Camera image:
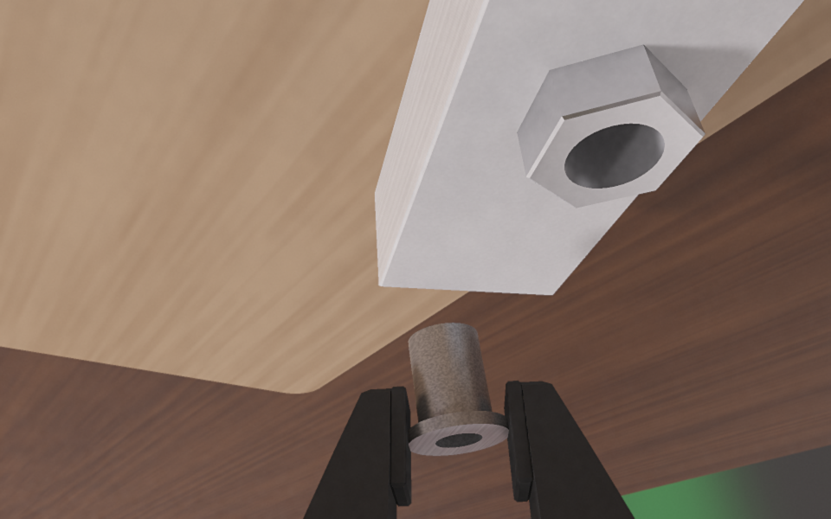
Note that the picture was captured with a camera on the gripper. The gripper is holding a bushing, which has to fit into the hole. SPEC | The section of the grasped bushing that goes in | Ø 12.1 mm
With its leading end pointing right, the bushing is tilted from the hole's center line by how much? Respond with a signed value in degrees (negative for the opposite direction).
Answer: -2.8
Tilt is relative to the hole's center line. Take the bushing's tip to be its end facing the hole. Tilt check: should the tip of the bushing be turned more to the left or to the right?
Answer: right
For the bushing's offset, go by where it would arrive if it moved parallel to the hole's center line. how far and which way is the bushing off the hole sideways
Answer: 31 mm left
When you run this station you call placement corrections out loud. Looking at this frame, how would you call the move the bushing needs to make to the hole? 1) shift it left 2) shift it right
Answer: 2
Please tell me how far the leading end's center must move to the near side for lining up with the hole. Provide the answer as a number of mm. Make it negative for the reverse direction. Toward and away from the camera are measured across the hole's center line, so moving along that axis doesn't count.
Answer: 26
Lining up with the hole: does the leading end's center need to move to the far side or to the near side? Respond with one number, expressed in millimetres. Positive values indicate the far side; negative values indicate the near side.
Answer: -26
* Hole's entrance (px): [613, 158]
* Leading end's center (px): [442, 338]
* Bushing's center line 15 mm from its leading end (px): [456, 423]
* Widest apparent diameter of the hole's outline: 104 px
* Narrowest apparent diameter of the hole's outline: 59 px
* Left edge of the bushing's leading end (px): [409, 345]
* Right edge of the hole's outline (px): [664, 148]
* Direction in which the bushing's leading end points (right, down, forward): [-0.12, -0.84, 0.53]
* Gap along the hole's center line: 11 mm
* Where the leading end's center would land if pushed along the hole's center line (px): [437, 281]
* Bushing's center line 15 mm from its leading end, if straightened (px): [451, 424]
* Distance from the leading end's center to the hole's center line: 40 mm
